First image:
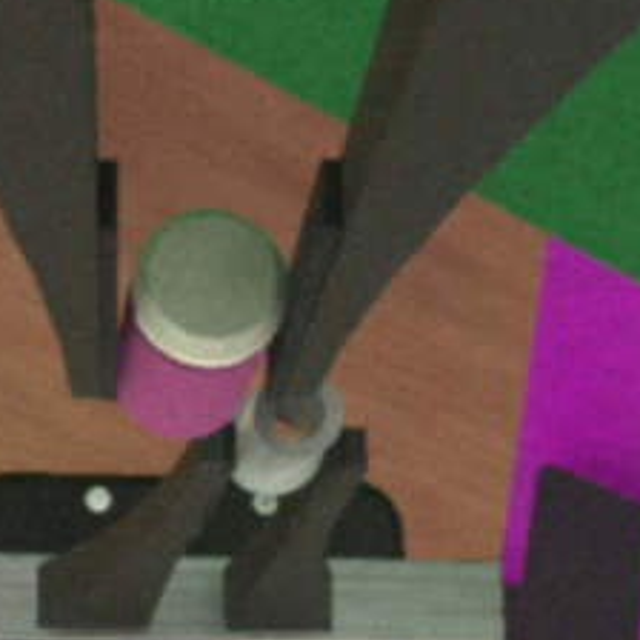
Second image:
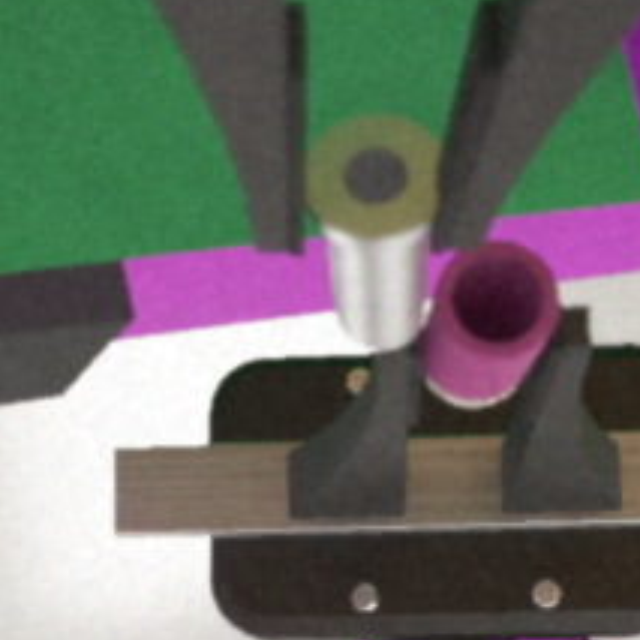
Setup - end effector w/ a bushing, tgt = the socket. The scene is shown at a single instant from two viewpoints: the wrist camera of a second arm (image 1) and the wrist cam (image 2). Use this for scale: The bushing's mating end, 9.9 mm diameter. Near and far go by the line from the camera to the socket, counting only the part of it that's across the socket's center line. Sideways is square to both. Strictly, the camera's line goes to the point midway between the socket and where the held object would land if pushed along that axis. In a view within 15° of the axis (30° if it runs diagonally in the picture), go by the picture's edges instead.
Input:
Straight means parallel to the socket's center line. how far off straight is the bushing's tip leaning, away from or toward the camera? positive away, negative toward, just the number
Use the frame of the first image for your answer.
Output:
-11°

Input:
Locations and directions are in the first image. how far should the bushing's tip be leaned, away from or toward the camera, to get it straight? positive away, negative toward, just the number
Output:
+11°
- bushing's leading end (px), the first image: (298, 413)
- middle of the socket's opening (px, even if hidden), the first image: (179, 375)
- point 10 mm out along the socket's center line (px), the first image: (169, 407)
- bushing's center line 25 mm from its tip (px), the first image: (271, 442)
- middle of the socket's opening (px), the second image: (497, 298)
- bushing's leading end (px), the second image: (380, 309)
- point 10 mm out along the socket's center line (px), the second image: (511, 269)
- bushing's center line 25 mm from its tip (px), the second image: (375, 181)
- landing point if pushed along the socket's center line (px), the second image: (377, 321)
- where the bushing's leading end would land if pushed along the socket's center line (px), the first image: (306, 400)

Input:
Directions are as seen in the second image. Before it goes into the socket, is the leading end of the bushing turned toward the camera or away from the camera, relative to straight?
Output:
toward

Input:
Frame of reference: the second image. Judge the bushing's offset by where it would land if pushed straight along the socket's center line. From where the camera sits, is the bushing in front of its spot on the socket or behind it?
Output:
in front

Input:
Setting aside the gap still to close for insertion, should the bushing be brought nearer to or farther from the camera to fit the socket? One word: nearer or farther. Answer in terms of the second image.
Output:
farther

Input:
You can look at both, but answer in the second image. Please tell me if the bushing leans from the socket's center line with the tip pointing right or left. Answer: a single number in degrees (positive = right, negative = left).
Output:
7
